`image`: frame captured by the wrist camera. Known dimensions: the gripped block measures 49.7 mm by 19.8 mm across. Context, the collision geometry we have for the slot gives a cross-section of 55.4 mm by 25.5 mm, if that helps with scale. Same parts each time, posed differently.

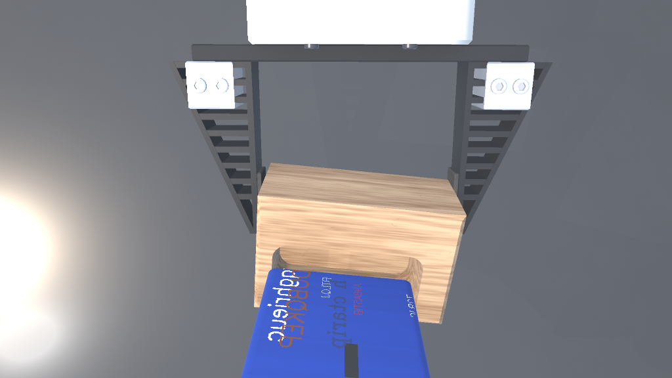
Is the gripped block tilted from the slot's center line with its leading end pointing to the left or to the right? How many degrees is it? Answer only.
0 degrees
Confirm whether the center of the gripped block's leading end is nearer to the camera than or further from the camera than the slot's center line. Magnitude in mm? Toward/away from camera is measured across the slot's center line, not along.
nearer, 0.2 mm
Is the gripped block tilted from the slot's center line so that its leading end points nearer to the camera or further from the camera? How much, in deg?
0 degrees
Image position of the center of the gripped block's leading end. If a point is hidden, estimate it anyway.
(337, 296)

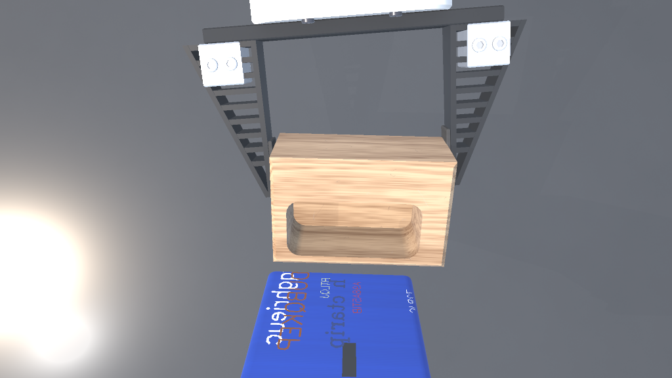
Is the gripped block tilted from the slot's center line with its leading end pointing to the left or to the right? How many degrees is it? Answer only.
0 degrees
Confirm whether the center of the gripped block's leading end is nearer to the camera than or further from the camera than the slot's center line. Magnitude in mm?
further, 6.9 mm
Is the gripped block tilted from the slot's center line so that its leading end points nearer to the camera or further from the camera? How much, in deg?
0 degrees
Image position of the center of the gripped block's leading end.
(339, 296)

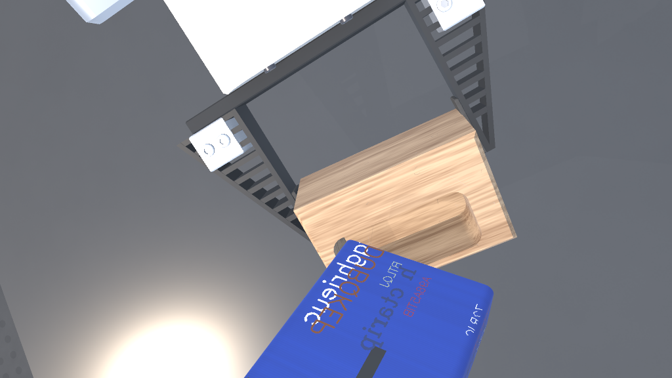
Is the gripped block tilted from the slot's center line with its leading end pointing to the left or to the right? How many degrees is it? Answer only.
right, 30 degrees
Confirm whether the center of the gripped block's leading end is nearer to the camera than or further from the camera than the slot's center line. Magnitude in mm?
nearer, 3.4 mm
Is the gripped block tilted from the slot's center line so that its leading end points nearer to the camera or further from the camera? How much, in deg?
nearer, 6 degrees
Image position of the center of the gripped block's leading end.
(414, 281)

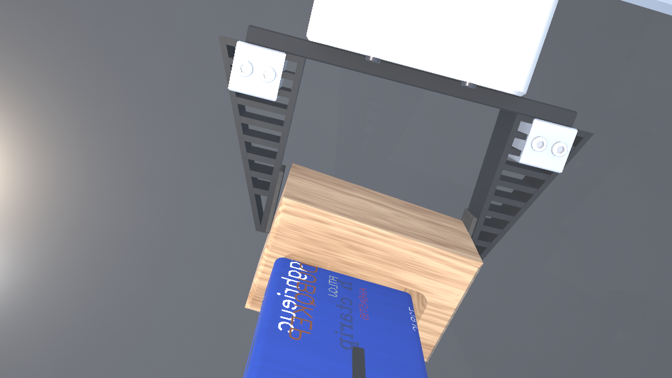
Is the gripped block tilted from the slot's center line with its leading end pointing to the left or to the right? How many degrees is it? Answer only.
0 degrees
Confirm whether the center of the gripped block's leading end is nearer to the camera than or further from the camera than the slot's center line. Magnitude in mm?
nearer, 3.9 mm
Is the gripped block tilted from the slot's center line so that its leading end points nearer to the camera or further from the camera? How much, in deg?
0 degrees
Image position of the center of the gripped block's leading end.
(337, 296)

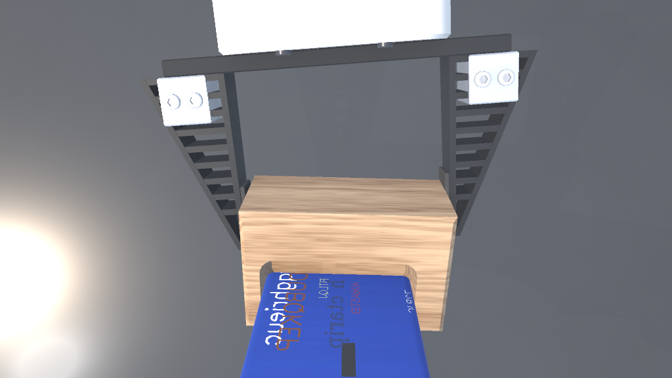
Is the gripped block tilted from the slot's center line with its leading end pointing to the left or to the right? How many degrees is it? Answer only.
0 degrees
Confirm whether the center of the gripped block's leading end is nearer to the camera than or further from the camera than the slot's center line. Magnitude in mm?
0.0 mm
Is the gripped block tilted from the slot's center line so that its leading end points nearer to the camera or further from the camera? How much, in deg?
0 degrees
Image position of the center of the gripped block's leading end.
(337, 296)

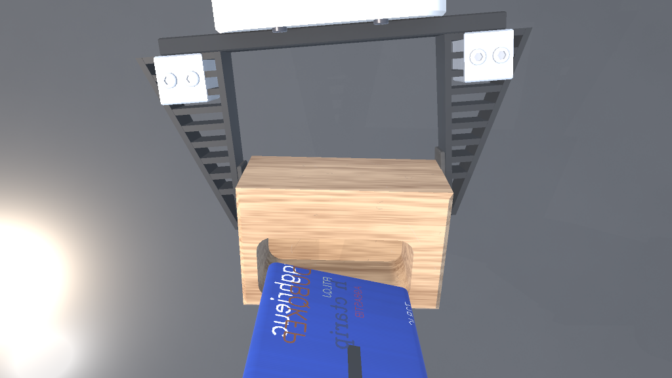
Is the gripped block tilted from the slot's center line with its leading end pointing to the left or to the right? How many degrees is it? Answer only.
left, 1 degree
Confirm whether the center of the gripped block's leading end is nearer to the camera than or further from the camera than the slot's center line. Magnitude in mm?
further, 7.2 mm
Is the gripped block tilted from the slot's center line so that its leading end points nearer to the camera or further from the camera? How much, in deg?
0 degrees
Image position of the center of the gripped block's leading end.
(334, 297)

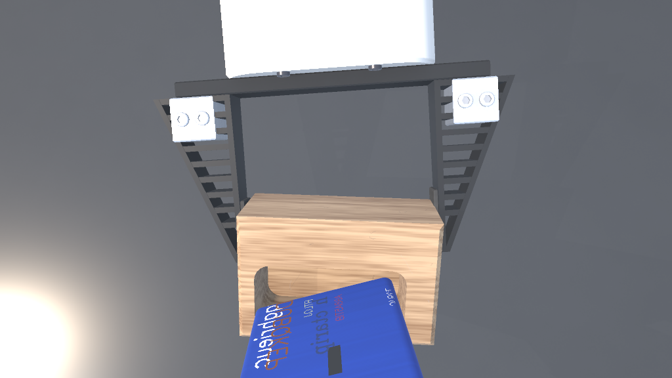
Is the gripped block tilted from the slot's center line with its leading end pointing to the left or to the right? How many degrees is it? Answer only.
left, 5 degrees
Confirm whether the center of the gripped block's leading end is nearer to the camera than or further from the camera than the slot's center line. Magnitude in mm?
further, 3.3 mm
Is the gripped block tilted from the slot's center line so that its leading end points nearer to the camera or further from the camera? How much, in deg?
0 degrees
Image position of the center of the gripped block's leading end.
(328, 316)

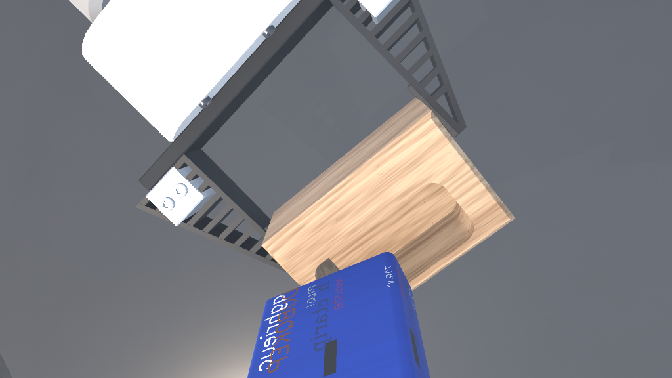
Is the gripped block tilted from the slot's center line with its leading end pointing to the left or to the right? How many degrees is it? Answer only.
right, 1 degree
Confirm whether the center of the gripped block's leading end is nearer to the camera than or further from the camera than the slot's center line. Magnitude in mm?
further, 14.4 mm
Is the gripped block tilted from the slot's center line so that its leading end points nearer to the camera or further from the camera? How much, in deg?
nearer, 5 degrees
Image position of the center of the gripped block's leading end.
(337, 296)
